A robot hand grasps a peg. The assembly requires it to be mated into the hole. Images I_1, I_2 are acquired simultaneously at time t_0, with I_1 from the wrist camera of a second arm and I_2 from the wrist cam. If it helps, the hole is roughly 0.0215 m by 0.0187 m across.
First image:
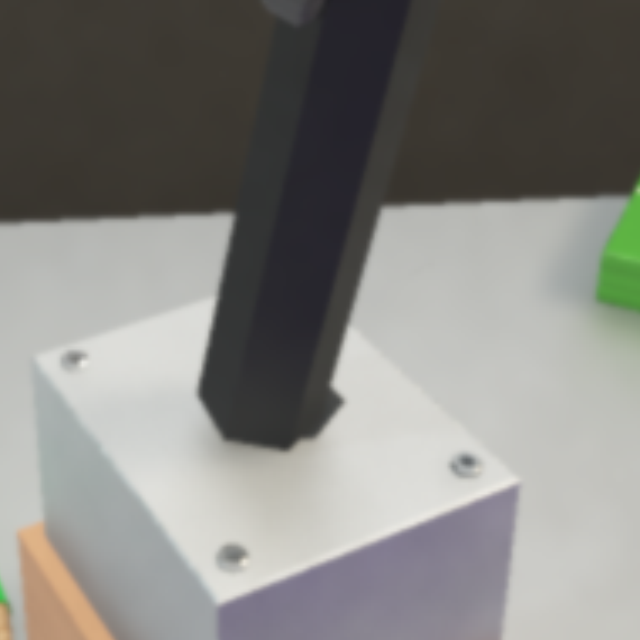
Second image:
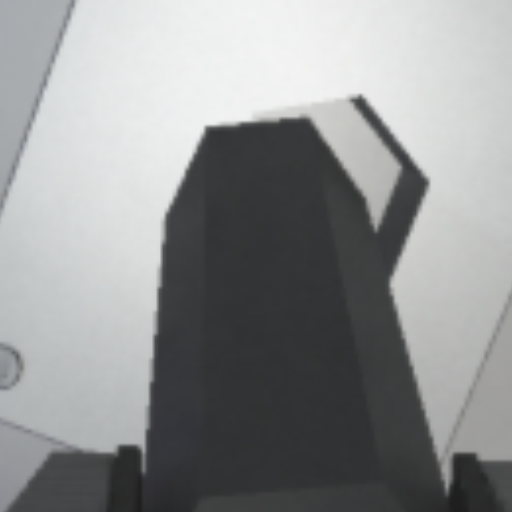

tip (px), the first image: (259, 405)
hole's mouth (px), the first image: (277, 399)
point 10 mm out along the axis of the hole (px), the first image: (278, 348)
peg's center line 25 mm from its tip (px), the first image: (289, 285)
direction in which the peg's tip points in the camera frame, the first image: [-0.10, 0.80, 0.59]
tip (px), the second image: (265, 208)
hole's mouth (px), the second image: (321, 199)
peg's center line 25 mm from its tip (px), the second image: (272, 283)
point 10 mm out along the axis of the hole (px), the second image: (325, 206)
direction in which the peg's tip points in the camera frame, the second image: [0.00, -0.41, 0.91]
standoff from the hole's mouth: 2.7 mm
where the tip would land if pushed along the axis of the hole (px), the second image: (264, 206)
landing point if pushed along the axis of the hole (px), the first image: (258, 419)
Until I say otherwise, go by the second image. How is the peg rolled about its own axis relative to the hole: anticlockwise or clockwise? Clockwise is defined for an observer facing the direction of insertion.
clockwise
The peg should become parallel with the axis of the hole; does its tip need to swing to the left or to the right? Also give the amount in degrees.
right, 1°
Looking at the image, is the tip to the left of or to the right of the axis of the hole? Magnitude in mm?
left, 5.6 mm
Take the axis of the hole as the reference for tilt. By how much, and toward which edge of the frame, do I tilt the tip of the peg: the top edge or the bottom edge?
11° toward the bottom edge
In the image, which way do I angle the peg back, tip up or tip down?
Tip down
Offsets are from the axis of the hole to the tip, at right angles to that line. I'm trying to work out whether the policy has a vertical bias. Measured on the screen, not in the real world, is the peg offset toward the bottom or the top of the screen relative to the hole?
Bottom
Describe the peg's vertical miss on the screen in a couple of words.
Too far down
